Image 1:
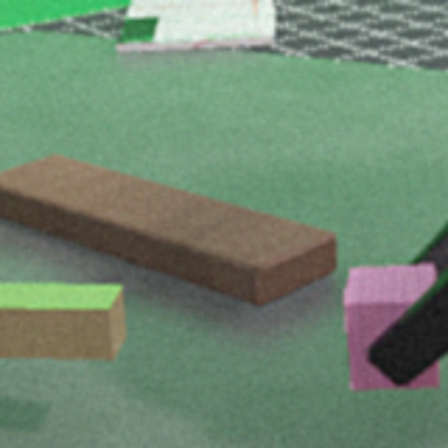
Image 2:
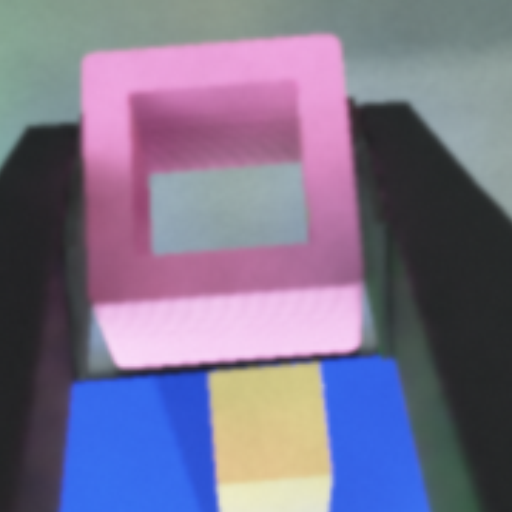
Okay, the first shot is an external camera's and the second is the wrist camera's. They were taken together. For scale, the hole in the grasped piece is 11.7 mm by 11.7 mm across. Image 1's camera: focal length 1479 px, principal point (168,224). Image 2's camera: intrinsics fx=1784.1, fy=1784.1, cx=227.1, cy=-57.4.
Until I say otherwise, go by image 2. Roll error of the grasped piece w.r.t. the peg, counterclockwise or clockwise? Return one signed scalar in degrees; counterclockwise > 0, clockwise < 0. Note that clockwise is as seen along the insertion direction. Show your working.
Across its leading end, its midline runs from (111,250) to (349,232)
Matched to the peg, that would run from (111,253) to (349,229)
So it's rolled about 1° clockwise
Answer: -1
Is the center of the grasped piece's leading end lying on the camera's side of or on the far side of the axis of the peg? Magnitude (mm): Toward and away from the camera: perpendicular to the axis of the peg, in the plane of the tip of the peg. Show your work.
Image 2: leading end at (230,241), peg at (269,423)
Image 1: leading end at (350,328), peg at (117,322)
Let g be the gap along the axis, d the offset away from image 2's camera, and s the offset to the right in image 2
s ≈ -2.8 mm
In image 2 it looks 13.2 mm out along the axis: 0.27 g + 0.96 d + 0.03 s = 13.2
In image 1 it looks 44.0 mm out along the axis: 0.97 g + 0.09 d - 0.23 s = 44.0
Solving: g = 44.6 mm, d = 1.3 mm
Answer: Far side, 1.3 mm
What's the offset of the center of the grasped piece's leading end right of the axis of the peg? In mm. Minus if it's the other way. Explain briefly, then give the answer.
Leading end at (230,241), peg at (269,423)
Gap along the axis ≈ 44.7 mm
Pushed straight on, it lands at (239,409)
Its miss has a component of 28.9 px left
Scale that way ≈ 10.37 px/mm
Offset = 28.9 / 10.37 = 2.8 mm
Answer: -2.8
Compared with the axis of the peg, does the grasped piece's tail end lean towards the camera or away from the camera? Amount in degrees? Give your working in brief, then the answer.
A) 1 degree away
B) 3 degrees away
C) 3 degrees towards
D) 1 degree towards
Leading end at (230,241)
10 mm back along its center line: (222,196)
If it were straight, that would be at (227,189)
The difference has a component of 6.4 px towards the camera
At about 13.28 px/mm, that's 6.4 / 13.28 = 0.5 mm
Its tail end leans asin(0.5 / 10) = 3° that way, so its leading end points away from the camera
Answer: C
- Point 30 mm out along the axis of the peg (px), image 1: (271,325)
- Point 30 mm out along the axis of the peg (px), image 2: (268,321)
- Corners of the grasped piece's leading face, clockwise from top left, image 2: (107,139), (338,121), (361,350), (115,369)
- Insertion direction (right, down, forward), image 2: [0.02, 0.51, 0.86]
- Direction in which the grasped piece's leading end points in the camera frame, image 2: [0.05, 0.46, 0.88]
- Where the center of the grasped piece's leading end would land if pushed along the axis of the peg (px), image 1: (121,324)
